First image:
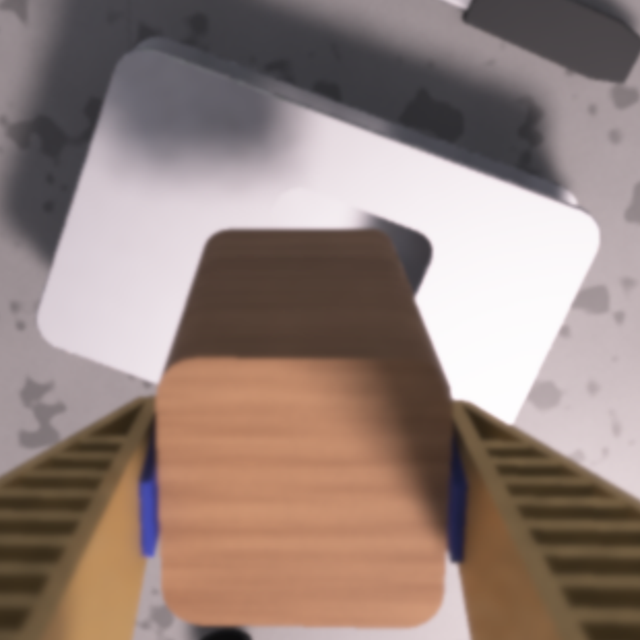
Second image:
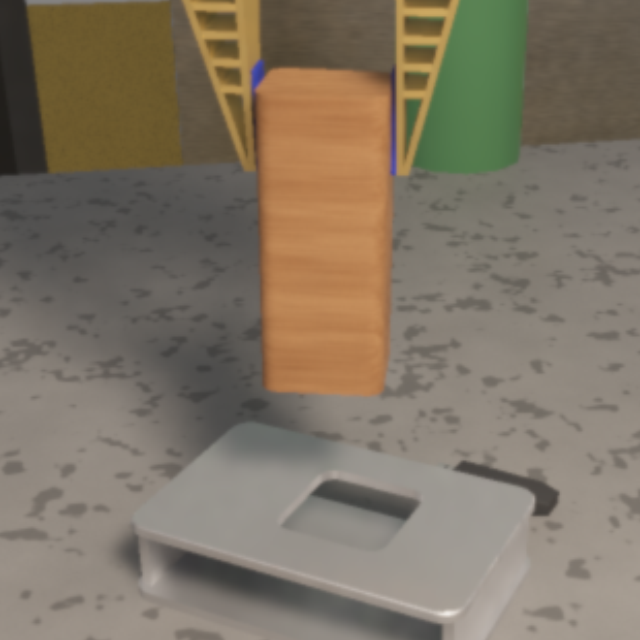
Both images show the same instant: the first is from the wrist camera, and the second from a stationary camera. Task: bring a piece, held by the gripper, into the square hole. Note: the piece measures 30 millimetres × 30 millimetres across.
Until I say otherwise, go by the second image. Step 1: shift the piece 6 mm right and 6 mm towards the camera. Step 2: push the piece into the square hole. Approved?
Not yet. Swing the piece's back end 3° towards the camera, pivoting on its tip. Roll it 21° clockwise, as seen from its back end. Then make that move, and guide it straight in.
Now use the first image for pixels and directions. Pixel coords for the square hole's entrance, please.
[331, 286]
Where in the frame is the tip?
[297, 321]
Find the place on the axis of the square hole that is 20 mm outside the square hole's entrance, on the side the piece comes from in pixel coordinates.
[333, 318]
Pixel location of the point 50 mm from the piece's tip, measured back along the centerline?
[300, 426]
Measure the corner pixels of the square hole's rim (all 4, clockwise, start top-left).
[283, 180], [442, 239], [377, 386], [225, 331]
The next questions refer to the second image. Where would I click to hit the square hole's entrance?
[351, 508]
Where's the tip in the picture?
[328, 368]
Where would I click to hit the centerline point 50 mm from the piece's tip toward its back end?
[327, 176]
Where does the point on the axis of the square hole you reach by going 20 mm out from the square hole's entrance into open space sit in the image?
[350, 444]
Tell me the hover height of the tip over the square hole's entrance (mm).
39 mm
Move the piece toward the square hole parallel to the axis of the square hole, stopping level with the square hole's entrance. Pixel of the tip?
[330, 496]
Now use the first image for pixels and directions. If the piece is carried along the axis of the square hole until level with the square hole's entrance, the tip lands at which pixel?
[299, 258]
